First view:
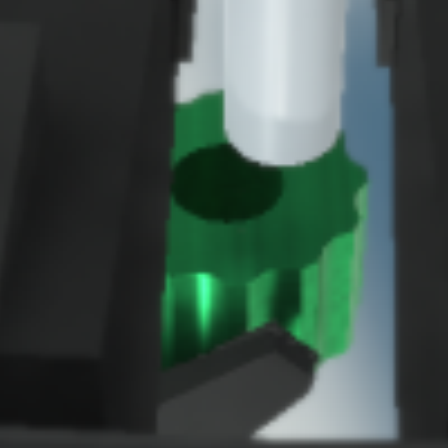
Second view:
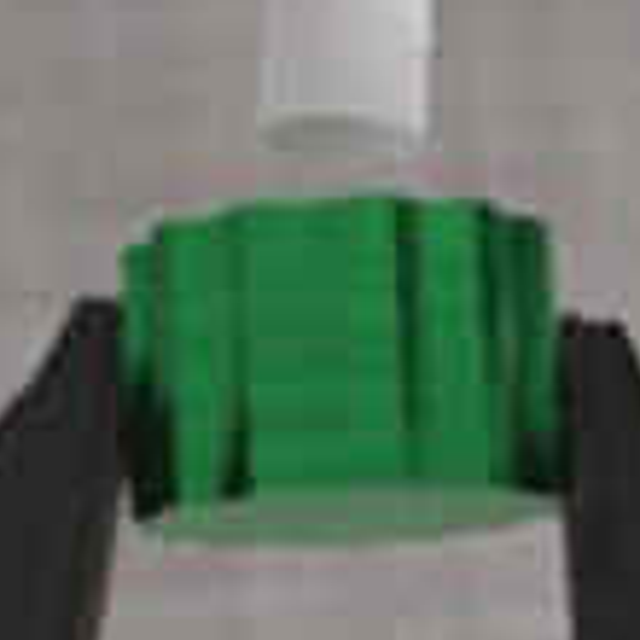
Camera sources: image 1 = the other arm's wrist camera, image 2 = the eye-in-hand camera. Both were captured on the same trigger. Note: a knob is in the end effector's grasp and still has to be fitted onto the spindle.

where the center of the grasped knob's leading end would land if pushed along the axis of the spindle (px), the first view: (226, 121)
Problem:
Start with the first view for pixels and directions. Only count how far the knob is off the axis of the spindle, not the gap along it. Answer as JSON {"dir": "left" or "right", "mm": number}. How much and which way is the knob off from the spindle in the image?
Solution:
{"dir": "left", "mm": 4.0}
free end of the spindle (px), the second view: (340, 139)
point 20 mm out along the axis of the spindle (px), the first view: (277, 296)
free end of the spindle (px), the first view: (282, 123)
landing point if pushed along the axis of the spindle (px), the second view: (343, 116)
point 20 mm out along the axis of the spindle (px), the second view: (322, 534)
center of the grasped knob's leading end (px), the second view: (337, 248)
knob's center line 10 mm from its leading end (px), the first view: (226, 276)
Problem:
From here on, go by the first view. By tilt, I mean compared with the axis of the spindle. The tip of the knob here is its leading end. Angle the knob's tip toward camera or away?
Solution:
toward
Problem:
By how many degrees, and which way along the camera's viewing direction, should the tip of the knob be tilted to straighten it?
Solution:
5° toward the camera
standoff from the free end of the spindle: 6.6 mm
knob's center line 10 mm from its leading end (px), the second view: (347, 453)
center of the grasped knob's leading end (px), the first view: (226, 182)
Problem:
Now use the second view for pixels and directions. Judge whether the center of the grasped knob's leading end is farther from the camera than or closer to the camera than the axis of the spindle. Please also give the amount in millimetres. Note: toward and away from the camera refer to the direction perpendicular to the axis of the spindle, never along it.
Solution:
closer, 4.0 mm
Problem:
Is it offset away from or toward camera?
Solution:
Toward
